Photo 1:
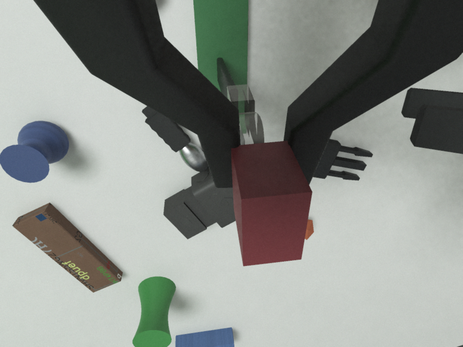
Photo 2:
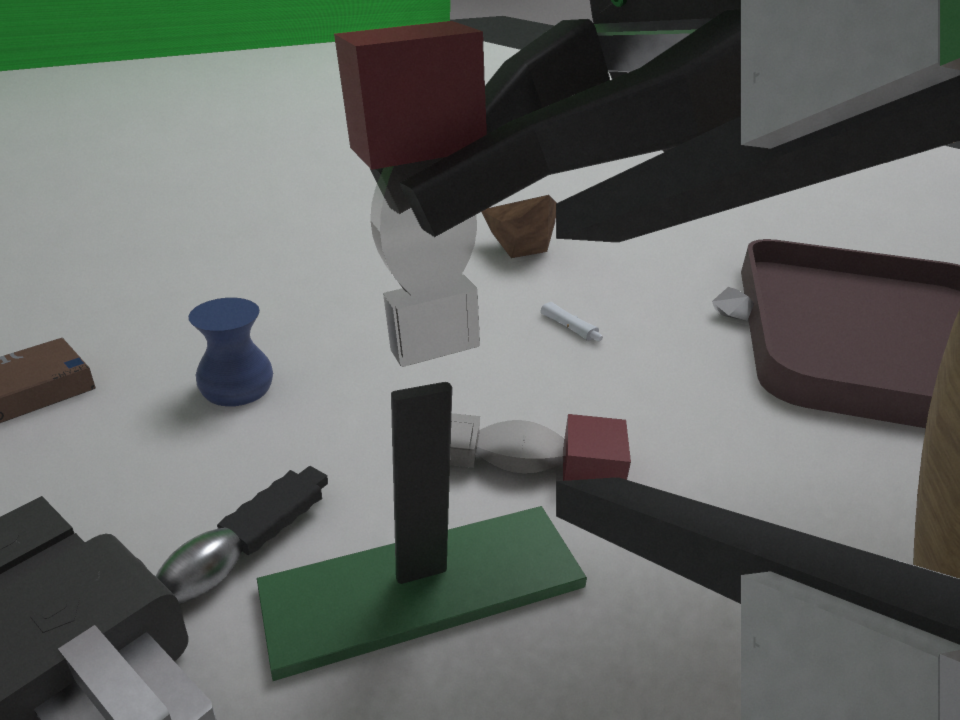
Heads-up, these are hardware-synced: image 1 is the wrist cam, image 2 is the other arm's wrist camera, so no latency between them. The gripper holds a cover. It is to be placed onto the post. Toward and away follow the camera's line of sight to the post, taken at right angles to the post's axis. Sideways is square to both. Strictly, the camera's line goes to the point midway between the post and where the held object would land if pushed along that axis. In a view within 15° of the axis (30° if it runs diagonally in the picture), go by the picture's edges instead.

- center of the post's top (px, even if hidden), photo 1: (233, 105)
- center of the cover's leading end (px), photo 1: (238, 107)
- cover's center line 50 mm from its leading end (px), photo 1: (261, 186)
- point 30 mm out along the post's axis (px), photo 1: (245, 134)
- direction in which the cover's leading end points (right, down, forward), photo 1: [-0.11, -0.61, 0.79]
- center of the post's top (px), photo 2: (421, 390)
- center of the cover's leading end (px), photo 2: (435, 348)
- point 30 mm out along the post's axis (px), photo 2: (422, 276)
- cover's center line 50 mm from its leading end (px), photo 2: (415, 127)
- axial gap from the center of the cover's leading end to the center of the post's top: 11.4 mm
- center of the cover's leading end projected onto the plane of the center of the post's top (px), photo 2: (434, 389)
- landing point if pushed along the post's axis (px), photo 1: (234, 98)
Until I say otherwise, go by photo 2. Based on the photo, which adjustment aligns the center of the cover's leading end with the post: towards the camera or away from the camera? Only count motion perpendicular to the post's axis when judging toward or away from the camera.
towards
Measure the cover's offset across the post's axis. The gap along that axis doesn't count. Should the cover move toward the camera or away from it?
toward
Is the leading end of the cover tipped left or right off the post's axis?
right
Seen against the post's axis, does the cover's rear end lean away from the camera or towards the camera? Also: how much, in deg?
0°
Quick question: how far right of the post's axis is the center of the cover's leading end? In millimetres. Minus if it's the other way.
3.0
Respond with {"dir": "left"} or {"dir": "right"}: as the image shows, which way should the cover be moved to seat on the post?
{"dir": "left"}
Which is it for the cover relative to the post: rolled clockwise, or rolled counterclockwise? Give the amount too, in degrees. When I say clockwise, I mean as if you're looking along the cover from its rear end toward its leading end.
counterclockwise, 2°
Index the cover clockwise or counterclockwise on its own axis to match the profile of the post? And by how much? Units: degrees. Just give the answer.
clockwise, 2°
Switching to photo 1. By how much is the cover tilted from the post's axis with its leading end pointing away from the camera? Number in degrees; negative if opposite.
-4
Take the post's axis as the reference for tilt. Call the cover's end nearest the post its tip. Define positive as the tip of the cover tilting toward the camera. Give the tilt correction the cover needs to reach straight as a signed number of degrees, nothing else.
-4
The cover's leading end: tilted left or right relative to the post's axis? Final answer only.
right
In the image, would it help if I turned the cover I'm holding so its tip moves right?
No
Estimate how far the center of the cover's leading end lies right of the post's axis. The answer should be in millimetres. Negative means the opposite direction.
1.4
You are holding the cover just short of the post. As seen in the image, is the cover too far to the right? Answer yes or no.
Yes
